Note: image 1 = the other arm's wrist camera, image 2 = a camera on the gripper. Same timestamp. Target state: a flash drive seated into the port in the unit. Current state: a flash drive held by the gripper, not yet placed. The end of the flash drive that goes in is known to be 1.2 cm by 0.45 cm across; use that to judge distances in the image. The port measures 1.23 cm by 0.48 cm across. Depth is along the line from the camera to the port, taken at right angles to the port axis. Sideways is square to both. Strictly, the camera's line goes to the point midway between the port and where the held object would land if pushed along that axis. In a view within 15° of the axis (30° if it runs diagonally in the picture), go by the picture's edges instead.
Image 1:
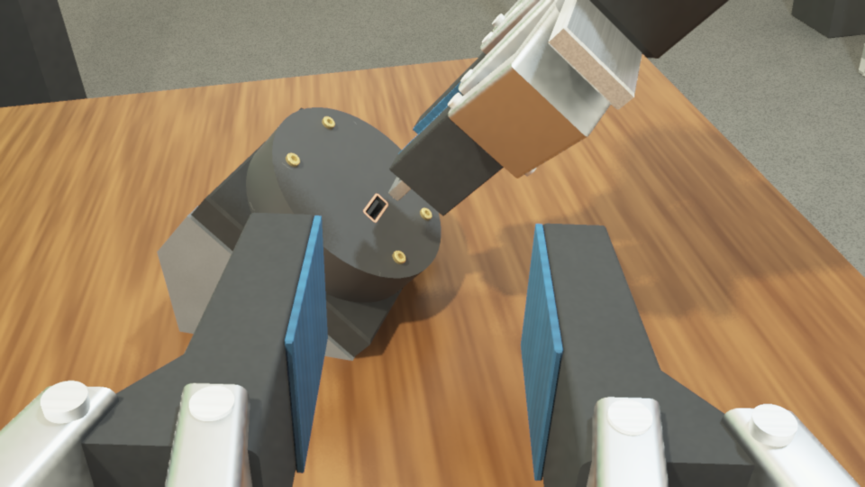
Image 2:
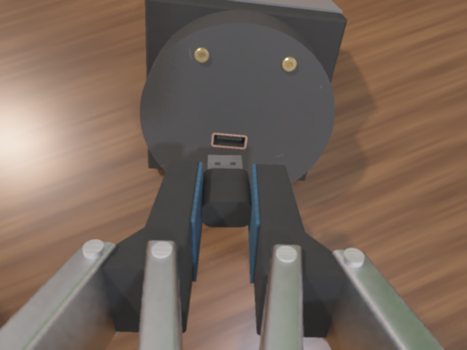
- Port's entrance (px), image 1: [375, 207]
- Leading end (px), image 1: [397, 188]
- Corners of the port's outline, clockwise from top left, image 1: [377, 194], [386, 203], [374, 221], [364, 211]
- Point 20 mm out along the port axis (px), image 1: [409, 176]
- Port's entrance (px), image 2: [229, 141]
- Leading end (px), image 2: [224, 160]
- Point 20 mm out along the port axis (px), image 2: [229, 170]
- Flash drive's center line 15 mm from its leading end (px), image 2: [225, 185]
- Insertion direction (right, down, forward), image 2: [-0.01, -0.58, 0.82]
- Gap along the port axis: 13.8 mm
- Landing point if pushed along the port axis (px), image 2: [224, 140]
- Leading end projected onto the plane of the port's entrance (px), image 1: [374, 210]
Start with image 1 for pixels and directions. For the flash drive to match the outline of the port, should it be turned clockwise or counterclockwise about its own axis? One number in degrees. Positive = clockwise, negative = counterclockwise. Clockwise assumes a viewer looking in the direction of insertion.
4
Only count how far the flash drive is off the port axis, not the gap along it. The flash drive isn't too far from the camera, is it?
No, it isn't.
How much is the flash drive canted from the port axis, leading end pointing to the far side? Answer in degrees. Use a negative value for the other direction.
-2
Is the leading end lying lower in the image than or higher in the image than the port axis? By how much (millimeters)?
Lower, 0.2 mm
